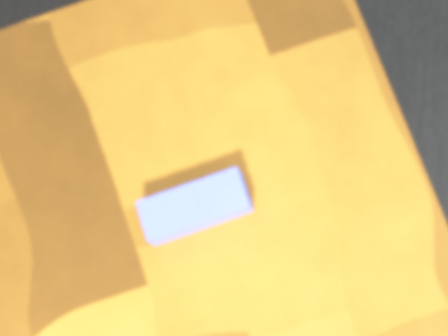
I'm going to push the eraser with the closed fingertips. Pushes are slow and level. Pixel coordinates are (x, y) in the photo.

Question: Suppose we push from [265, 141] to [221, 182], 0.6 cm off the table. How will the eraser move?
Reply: It slides along with almost no turn.
